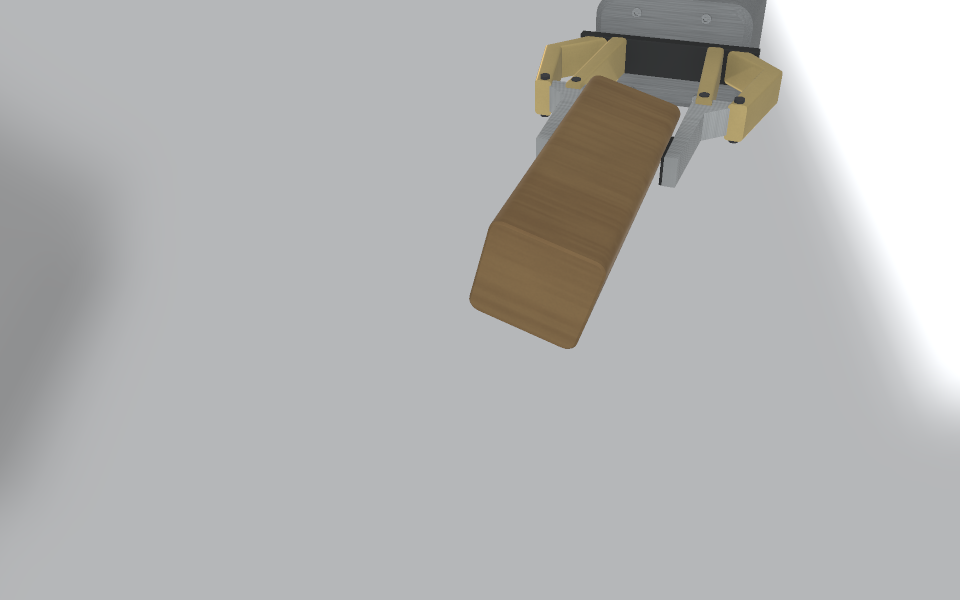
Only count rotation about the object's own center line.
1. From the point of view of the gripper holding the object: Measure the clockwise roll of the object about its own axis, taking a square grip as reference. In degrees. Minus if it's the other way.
-16
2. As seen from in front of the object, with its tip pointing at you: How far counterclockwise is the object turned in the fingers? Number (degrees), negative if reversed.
-16
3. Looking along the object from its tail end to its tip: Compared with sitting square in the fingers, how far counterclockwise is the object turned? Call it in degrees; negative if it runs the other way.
16
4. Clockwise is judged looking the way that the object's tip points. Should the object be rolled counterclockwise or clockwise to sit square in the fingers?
Clockwise
